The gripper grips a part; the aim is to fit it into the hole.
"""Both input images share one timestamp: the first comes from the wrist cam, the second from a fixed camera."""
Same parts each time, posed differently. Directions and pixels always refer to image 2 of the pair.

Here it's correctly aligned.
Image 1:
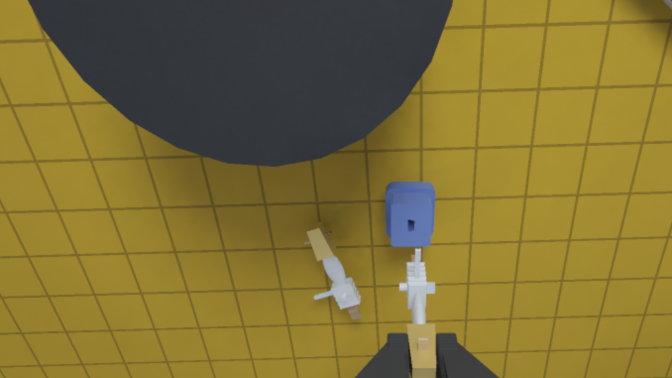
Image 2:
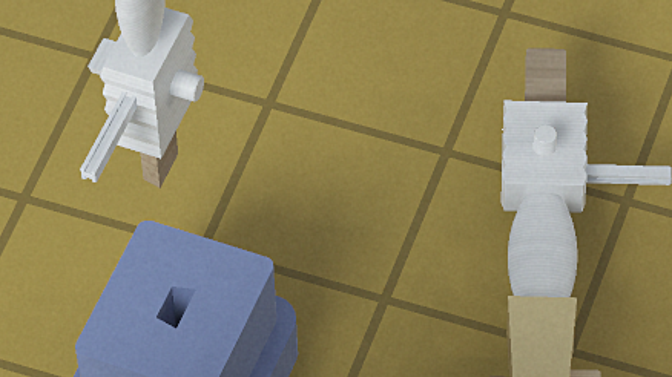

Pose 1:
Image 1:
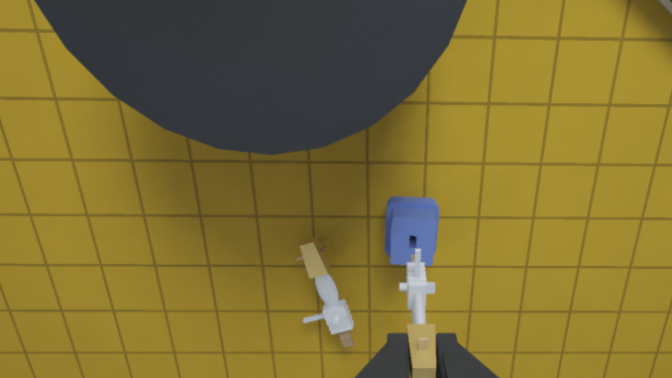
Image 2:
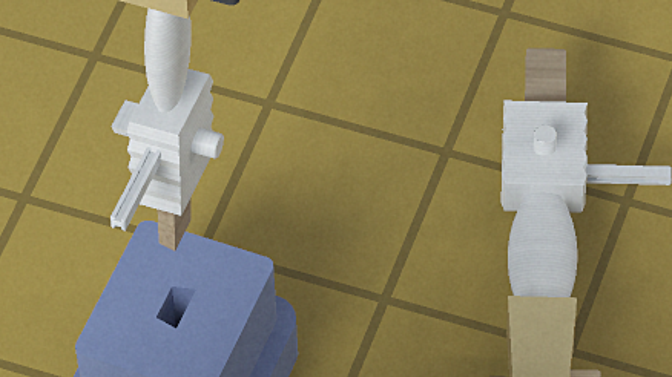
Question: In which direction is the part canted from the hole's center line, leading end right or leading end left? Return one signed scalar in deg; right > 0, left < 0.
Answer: -3
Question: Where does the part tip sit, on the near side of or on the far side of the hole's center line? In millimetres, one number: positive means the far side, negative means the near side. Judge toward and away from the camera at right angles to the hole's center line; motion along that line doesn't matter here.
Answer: +1.1
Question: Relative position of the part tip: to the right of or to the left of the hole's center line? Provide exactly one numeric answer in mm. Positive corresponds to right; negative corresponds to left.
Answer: +0.7
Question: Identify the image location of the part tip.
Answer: (174,234)
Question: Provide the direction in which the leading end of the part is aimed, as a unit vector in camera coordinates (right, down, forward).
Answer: [-0.05, 0.61, 0.79]
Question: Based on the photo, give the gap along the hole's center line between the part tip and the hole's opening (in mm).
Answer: 10.7 mm

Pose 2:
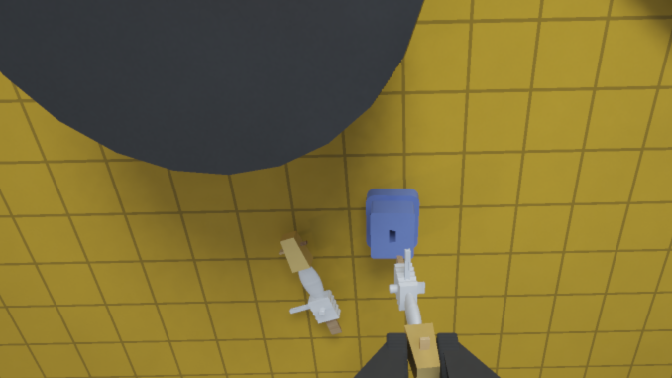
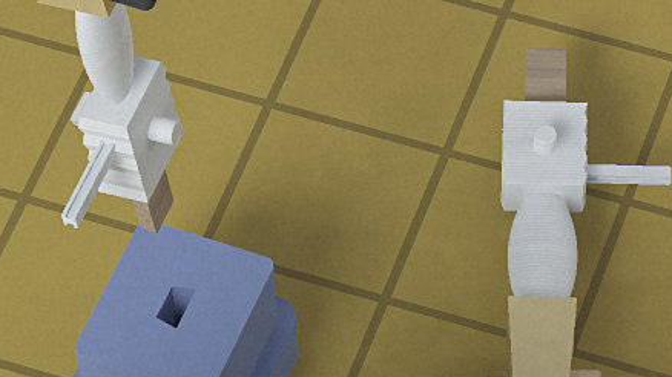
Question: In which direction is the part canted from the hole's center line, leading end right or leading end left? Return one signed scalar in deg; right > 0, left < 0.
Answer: +6
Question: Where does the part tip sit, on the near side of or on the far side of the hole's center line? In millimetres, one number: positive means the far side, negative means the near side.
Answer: +3.3
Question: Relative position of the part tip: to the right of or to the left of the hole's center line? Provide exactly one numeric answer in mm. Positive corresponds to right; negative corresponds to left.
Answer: -0.8
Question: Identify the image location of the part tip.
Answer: (157,217)
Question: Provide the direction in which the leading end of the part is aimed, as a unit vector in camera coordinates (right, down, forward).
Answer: [0.10, 0.56, 0.82]
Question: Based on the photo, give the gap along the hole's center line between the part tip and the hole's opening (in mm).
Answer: 11.0 mm

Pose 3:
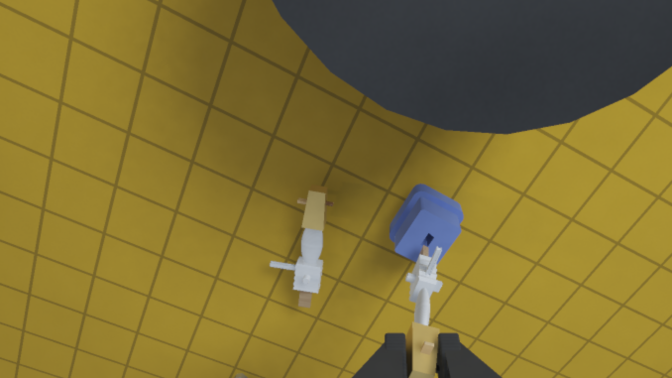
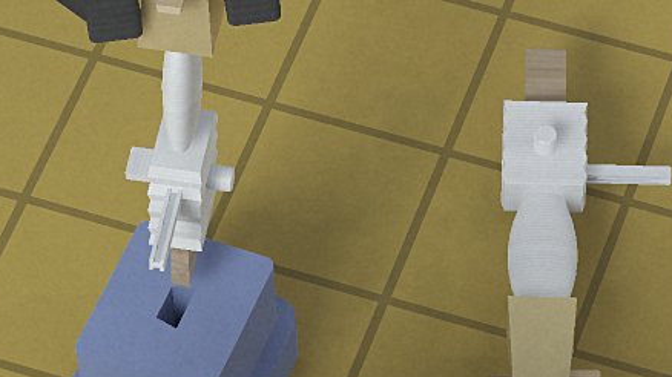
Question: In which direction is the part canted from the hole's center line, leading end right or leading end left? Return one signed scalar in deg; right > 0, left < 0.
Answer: -4
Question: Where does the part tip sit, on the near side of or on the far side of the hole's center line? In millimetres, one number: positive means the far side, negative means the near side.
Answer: +2.1
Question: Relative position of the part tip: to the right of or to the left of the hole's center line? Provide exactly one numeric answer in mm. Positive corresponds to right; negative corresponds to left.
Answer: +1.2
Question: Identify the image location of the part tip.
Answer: (184,272)
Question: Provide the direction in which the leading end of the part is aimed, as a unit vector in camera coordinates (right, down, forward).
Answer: [-0.06, 0.63, 0.78]
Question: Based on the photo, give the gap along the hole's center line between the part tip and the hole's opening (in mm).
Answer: 2.5 mm

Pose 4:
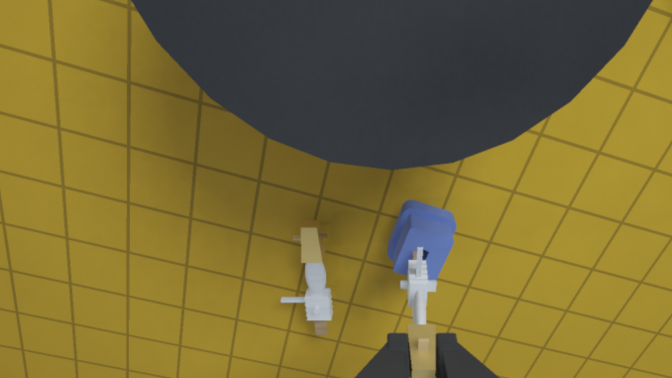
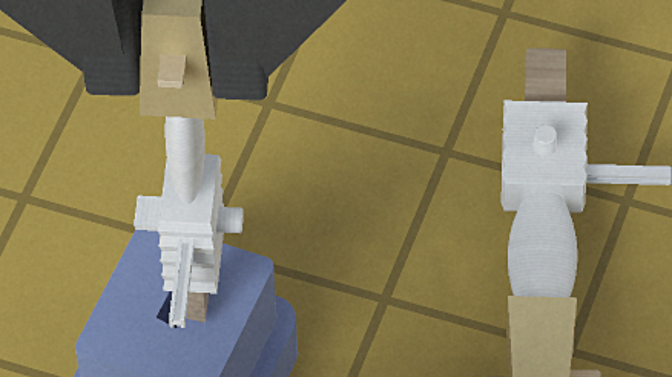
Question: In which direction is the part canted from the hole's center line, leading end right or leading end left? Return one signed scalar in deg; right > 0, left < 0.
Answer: -1
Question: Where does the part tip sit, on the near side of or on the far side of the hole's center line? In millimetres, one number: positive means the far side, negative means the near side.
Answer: -1.1
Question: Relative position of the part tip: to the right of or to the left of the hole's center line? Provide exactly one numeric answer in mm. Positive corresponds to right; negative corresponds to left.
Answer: +2.3
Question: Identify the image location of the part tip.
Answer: (198,306)
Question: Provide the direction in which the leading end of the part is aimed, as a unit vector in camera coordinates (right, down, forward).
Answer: [-0.03, 0.55, 0.83]
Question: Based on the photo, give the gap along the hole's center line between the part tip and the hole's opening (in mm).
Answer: 1.0 mm

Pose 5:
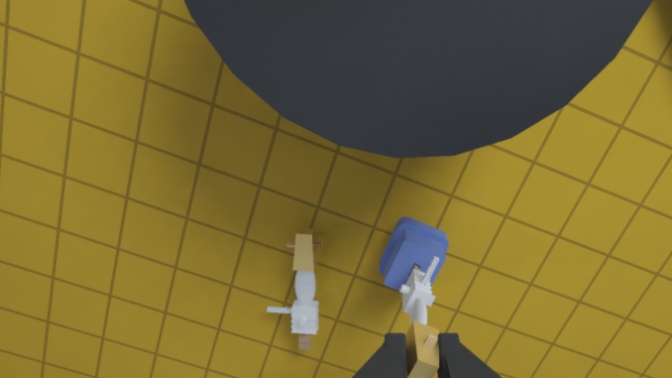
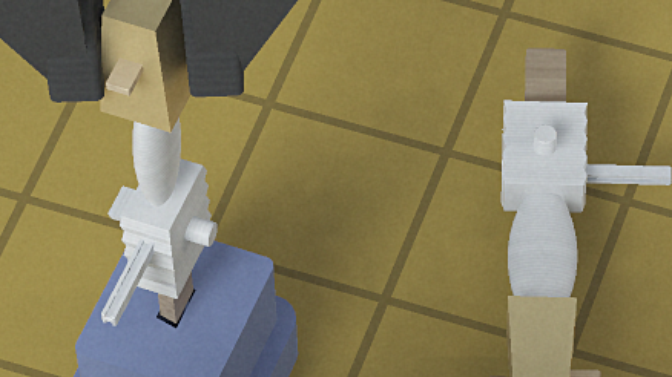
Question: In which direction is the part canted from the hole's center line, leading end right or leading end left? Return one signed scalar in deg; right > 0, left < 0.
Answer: 0
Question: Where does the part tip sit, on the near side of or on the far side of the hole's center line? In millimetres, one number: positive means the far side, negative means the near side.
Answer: -0.2
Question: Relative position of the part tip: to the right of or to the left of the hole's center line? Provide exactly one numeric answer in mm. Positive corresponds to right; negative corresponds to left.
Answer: +0.1
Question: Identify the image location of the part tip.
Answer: (176,306)
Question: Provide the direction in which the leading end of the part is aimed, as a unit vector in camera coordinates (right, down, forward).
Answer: [-0.01, 0.54, 0.84]
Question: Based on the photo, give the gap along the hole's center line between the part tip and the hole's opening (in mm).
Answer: 0.2 mm
